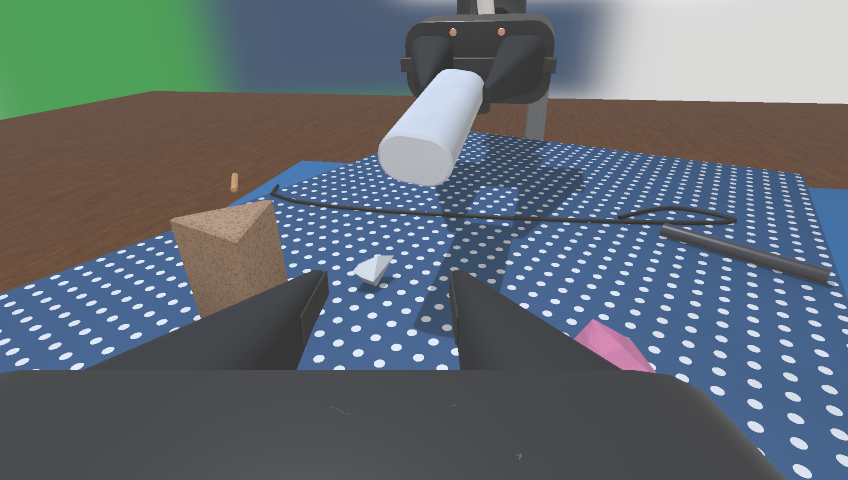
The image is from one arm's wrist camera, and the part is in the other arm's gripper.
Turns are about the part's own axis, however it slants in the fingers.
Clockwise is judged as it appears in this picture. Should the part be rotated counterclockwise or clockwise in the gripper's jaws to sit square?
counterclockwise
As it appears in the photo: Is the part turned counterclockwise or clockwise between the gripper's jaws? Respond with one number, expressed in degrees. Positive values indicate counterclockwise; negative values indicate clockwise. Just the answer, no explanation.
-8
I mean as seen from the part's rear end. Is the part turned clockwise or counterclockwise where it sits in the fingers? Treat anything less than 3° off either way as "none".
counterclockwise
